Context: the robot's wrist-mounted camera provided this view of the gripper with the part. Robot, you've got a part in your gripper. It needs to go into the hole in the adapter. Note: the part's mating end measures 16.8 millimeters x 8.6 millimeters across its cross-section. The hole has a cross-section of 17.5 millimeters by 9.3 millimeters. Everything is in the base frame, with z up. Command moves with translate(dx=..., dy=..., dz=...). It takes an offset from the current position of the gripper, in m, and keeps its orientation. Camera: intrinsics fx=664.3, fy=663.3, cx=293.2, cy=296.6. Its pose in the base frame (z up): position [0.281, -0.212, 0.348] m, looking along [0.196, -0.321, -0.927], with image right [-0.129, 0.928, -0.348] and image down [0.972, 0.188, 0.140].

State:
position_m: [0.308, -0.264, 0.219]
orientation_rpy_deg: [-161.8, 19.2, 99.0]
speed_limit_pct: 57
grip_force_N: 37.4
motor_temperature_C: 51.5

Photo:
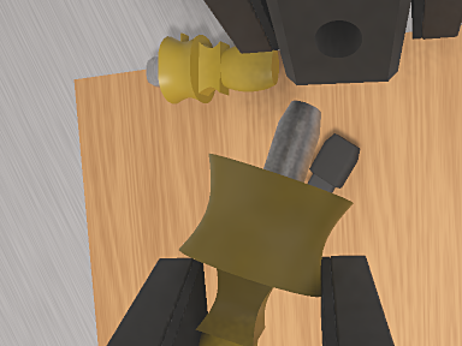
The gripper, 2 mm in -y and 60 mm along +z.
translate(dx=0.000, dy=-0.002, dz=0.060)
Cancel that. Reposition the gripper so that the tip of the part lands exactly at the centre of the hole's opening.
translate(dx=-0.013, dy=0.004, dz=-0.002)
